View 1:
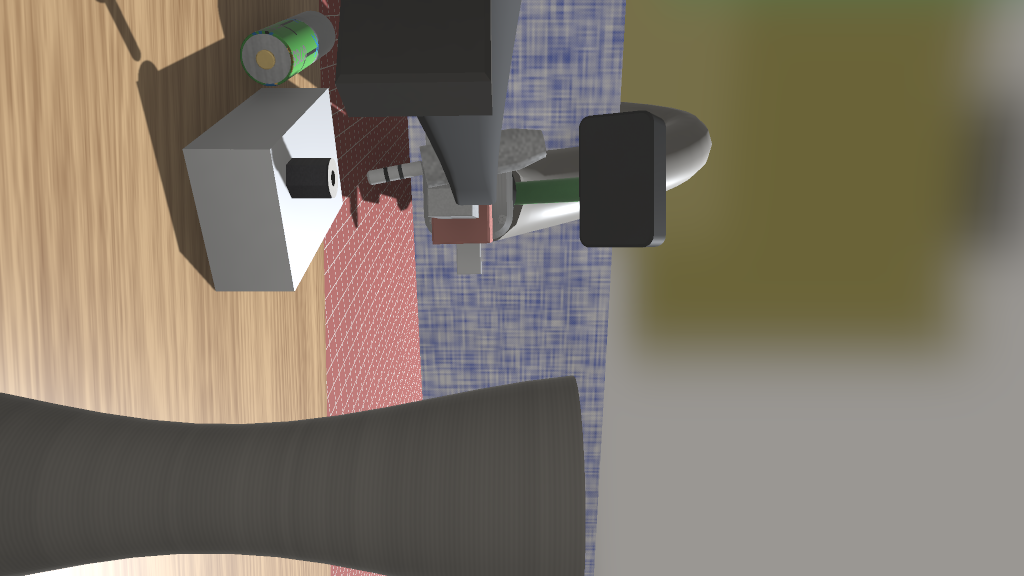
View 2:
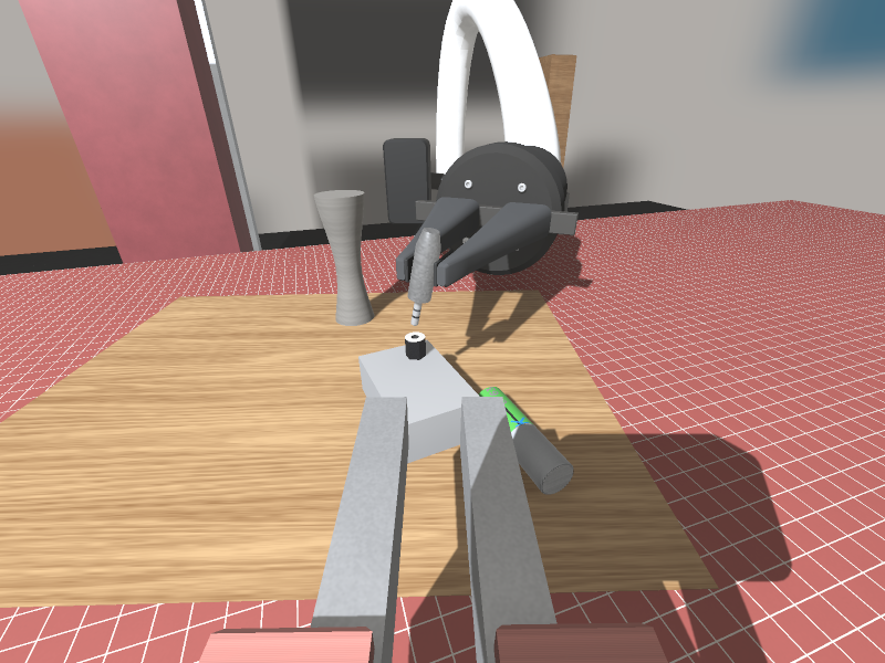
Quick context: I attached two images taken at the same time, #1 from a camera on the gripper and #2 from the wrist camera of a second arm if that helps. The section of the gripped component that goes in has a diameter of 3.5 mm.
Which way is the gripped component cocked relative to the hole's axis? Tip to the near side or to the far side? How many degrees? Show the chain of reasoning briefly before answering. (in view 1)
If it were straight, the gripped component would be seen about 78° from end-on
It's seen about 84° from end-on
Its back end leans 84 - 78 = 6° to the far side, so its tip points to the near side
Final answer: near side, 6 degrees
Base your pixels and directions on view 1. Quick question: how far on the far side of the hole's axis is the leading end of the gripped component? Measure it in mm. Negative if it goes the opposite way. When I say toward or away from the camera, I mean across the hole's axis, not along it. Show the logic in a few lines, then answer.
View 1: tip at (368, 178), hole at (332, 178)
View 2: tip at (414, 324), hole at (415, 336)
Let g be the gap along the axis, d the offset away from view 1's camera, and s the offset downward in view 1
s ≈ 0.0 mm
In view 1 it looks 8.4 mm out along the axis: 0.97 g + 0.25 d = 8.4
In view 2 it looks 5.7 mm out along the axis: 0.88 g - 0.48 d = 5.7
Solving: g = 8.0 mm, d = 2.7 mm
Final answer: 2.7
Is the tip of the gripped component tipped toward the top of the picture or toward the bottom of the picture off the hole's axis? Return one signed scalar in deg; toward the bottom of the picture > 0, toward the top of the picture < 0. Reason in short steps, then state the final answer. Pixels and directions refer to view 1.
Tip at (368, 178)
30 mm back along its center line: (487, 154)
If it were straight, that would be at (489, 178)
The difference has a component of 24.1 px toward the top of the picture
At about 4.1 px/mm, that's 24.1 / 4.1 = 5.9 mm
Its back end leans asin(5.9 / 30) = 11° that way, so its tip points toward the bottom of the picture
Final answer: 11
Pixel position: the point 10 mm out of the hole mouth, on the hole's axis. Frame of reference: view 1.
(374, 178)
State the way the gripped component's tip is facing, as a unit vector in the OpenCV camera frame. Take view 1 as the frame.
[-0.98, 0.20, -0.06]
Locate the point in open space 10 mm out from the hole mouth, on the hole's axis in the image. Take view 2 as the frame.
(414, 317)
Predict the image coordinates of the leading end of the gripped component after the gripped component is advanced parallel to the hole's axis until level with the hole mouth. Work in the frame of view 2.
(415, 339)
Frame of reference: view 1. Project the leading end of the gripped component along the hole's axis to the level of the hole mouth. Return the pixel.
(335, 178)
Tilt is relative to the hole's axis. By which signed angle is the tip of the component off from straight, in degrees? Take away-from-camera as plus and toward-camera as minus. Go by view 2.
+5°
